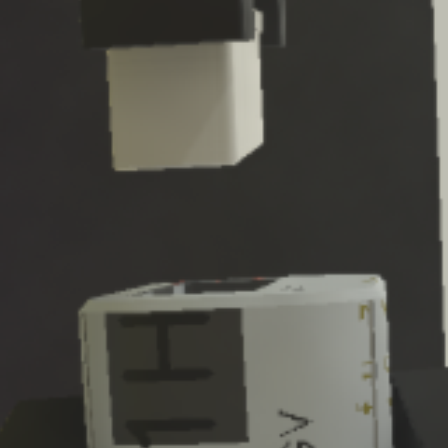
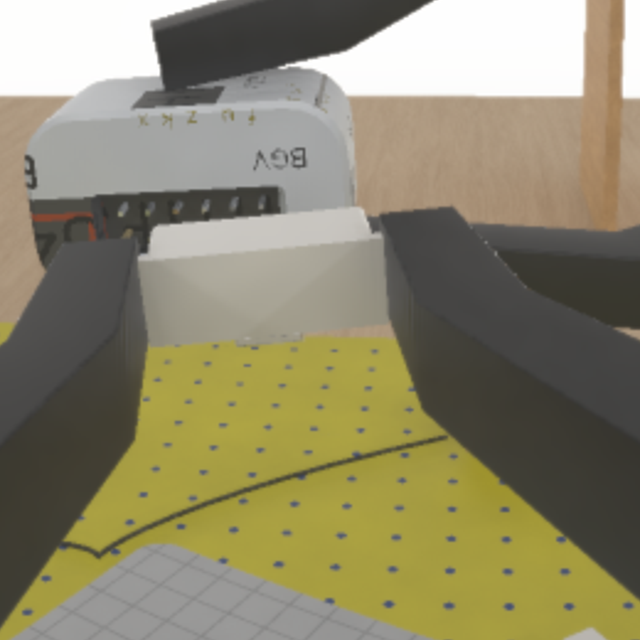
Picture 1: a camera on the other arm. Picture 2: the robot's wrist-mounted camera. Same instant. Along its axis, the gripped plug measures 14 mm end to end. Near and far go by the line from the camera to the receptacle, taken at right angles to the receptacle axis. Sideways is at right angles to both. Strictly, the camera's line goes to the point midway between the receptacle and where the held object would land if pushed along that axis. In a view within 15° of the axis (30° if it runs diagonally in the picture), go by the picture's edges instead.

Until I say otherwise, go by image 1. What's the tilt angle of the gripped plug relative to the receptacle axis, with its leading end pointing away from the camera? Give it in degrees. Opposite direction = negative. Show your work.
Leading end at (196, 156)
10 mm back along its center line: (190, 52)
If it were straight, that would be at (192, 53)
The difference has a component of 2.0 px towards the camera
At about 1.51 px/mm, that's 2.0 / 1.51 = 1.3 mm
Its tail end leans asin(1.3 / 10) = 7° that way, so its leading end points away from the camera
Answer: +7

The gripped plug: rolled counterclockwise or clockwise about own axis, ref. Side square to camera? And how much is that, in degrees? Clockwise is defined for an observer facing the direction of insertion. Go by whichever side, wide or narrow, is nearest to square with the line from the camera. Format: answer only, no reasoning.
8° clockwise

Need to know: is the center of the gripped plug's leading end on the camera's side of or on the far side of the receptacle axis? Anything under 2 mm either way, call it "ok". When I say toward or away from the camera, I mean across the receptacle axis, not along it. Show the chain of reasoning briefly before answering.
Image 1: leading end at (196, 156), receptacle at (215, 286)
Image 2: leading end at (260, 254), receptacle at (189, 227)
Let g be the gap along the axis, d the offset away from image 1's camera, and s the offset to the right in image 1
s ≈ -1.3 mm
In image 1 it looks 12.7 mm out along the axis: 1.0 g + 0.04 d = 12.7
In image 2 it looks 10.1 mm across the axis (right is positive): -0.79 d - 0.61 s = 10.1
Solving: g = 13.2 mm, d = -11.8 mm
Answer: camera's side

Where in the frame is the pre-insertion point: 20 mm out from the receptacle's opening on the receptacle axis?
(206, 98)

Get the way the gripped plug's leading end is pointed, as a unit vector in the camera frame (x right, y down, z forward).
[0.04, 0.98, 0.17]

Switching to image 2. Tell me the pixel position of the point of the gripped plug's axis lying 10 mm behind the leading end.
(263, 281)

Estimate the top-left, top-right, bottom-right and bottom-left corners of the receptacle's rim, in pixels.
(89, 195), (284, 185), (290, 259), (99, 268)

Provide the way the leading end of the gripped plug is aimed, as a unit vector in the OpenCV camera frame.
[-0.13, -0.25, 0.96]

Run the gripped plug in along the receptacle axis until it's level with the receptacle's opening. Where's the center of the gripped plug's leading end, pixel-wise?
(269, 221)

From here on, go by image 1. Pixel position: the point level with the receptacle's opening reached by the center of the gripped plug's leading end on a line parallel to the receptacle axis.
(202, 292)
